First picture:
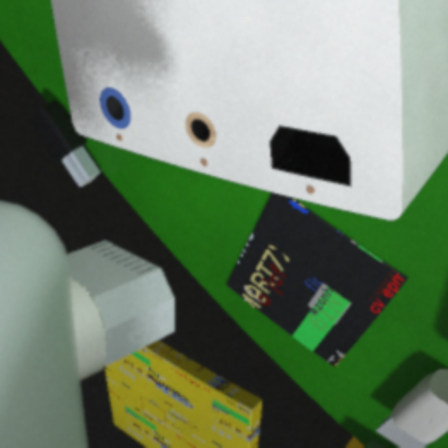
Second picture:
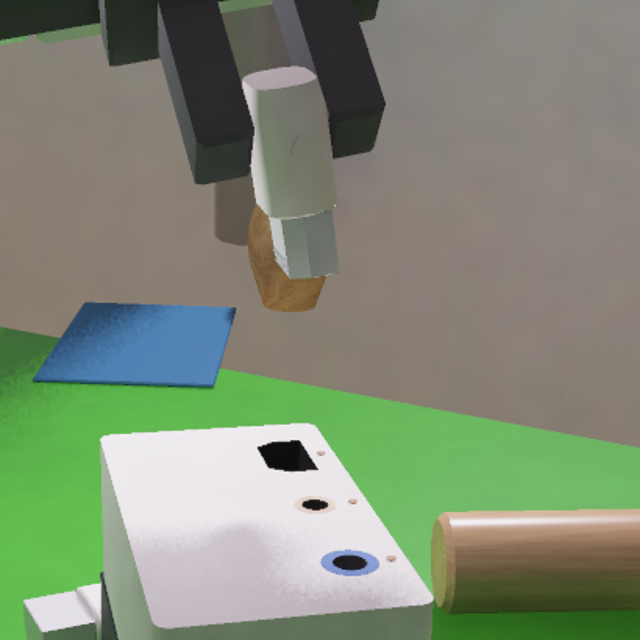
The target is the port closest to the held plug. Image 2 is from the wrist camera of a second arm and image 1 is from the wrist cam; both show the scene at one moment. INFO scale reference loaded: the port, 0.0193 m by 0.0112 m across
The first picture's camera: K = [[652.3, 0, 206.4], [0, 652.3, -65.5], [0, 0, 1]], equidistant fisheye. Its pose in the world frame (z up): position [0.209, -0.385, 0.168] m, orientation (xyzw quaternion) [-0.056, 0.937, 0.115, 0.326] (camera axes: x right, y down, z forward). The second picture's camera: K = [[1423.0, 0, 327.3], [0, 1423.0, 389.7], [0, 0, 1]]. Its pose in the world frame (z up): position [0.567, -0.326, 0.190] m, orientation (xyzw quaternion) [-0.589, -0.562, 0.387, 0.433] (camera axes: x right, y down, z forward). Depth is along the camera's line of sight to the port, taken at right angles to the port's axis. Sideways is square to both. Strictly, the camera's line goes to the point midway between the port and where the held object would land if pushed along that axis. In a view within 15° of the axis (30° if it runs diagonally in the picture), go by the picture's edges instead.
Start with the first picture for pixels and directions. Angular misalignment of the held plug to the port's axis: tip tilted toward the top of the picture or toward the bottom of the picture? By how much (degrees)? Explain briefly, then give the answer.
Tip at (134, 281)
10 mm back along its center line: (84, 302)
If it were straight, that would be at (88, 313)
The difference has a component of 11.1 px toward the top of the picture
At about 6.5 px/mm, that's 11.1 / 6.5 = 1.7 mm
Its rear end leans asin(1.7 / 10) = 10° that way, so its tip points toward the bottom of the picture
Final answer: 10 degrees down

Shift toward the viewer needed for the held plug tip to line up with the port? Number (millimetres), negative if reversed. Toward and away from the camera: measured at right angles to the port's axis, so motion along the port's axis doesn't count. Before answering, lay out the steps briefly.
The first picture: tip at (134, 281), port at (308, 154)
The second picture: tip at (305, 264), port at (285, 456)
Let g be the gap along the axis, d the offset away from the first picture's camera, and s the offset downward in the first picture
s ≈ -1.4 mm
In the first picture it looks 34.8 mm out along the axis: 0.67 g + 0.75 d + 0.01 s = 34.8
In the second picture it looks 42.0 mm out along the axis: 0.93 g - 0.2 d + 0.31 s = 42.0
Solving: g = 46.6 mm, d = 4.7 mm
Final answer: 4.7

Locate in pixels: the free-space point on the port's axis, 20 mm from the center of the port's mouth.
(252, 201)

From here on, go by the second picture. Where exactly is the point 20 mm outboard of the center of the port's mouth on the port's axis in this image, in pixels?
(287, 374)

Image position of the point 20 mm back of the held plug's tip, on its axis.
(293, 177)

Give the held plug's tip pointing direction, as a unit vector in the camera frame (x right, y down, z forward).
[0.13, 0.90, 0.42]

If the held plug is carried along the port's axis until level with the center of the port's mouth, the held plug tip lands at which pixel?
(300, 462)

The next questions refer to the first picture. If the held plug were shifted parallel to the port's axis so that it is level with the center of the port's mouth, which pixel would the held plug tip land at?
(291, 160)

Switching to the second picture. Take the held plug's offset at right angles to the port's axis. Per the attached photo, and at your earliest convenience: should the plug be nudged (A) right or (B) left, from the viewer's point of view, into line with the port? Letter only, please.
B

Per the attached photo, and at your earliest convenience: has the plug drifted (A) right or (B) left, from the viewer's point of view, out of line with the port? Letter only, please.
A
